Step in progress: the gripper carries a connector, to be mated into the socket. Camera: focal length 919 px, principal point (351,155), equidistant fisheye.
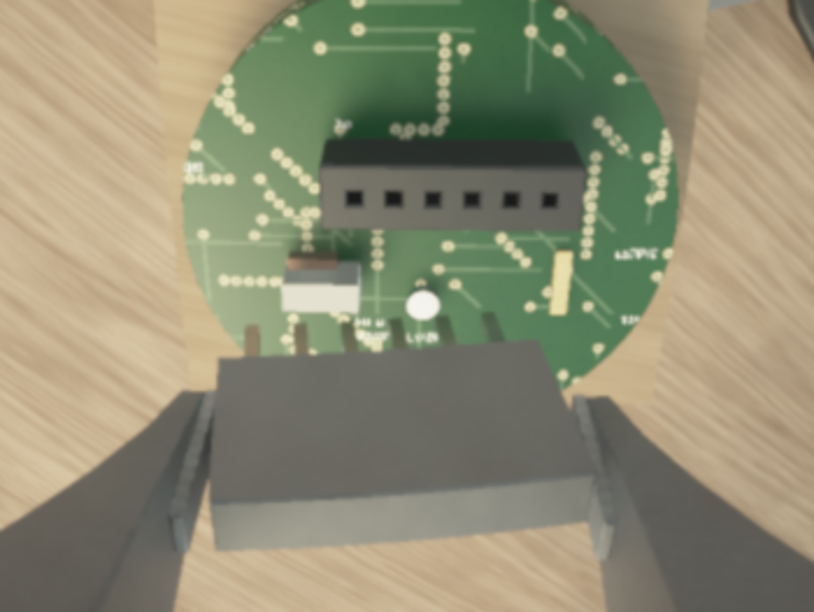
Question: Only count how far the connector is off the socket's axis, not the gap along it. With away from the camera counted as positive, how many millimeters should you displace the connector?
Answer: -3.6 mm
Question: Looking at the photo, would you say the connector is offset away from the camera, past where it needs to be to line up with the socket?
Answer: Yes
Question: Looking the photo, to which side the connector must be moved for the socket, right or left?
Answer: Right
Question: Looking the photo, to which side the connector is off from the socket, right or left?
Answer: Left
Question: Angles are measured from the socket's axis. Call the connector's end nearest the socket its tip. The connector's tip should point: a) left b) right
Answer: b
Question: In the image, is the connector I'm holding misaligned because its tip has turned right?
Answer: No
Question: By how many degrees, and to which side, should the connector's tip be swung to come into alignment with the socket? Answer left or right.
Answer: 8 degrees, right
